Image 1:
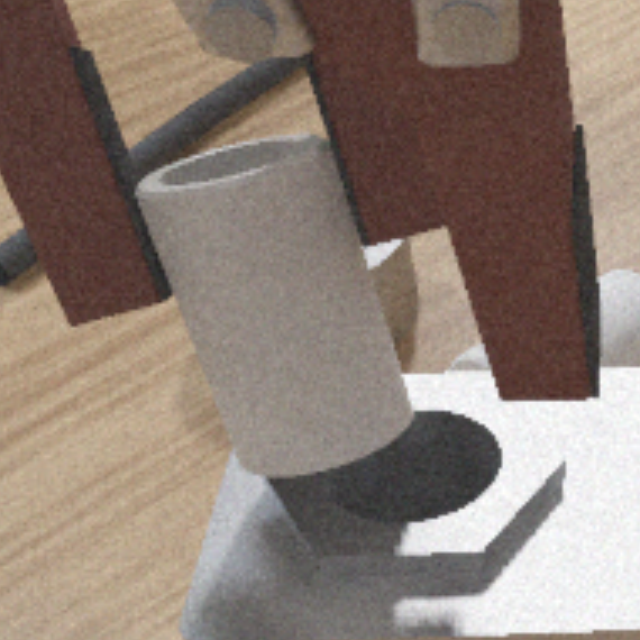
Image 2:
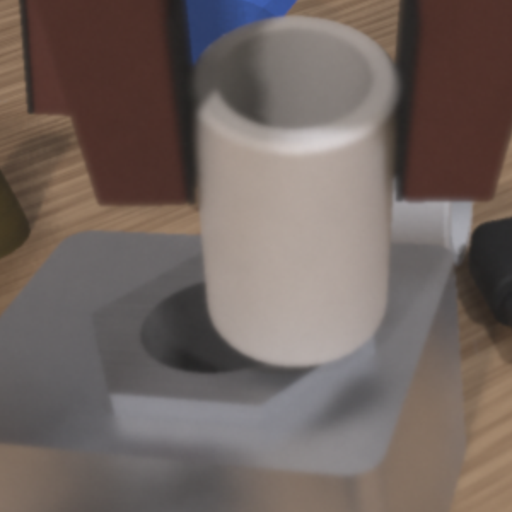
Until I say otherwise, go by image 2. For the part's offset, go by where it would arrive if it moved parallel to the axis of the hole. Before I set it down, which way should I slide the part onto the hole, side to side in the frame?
Left
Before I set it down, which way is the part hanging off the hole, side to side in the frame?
Right
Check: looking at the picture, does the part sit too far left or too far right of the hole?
Too far right
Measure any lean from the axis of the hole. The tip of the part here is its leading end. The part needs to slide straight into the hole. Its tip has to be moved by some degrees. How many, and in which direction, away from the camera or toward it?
17 degrees, toward the camera.
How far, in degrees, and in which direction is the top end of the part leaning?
4° to the right
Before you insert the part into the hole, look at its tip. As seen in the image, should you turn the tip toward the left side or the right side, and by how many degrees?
The right side, 4 degrees
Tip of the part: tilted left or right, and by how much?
Left by 4°
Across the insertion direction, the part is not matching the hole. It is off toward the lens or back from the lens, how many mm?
Toward the lens, 4 mm.
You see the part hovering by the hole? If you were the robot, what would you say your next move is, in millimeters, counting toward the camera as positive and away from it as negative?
-4 mm
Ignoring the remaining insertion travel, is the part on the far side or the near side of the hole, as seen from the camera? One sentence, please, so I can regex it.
It is on the near side.
